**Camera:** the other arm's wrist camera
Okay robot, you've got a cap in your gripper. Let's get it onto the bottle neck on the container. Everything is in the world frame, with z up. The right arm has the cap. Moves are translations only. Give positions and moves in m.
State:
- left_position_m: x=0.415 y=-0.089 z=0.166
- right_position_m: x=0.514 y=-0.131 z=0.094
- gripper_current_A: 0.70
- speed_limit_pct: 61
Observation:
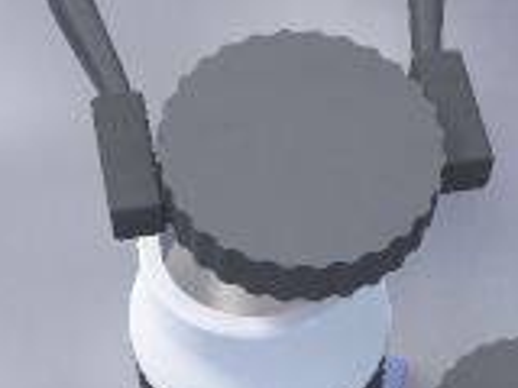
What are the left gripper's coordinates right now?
x=0.415 y=-0.089 z=0.166
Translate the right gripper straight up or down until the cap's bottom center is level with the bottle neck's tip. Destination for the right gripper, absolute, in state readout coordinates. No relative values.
x=0.514 y=-0.131 z=0.081
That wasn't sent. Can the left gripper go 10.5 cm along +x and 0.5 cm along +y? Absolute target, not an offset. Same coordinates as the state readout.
x=0.520 y=-0.084 z=0.166
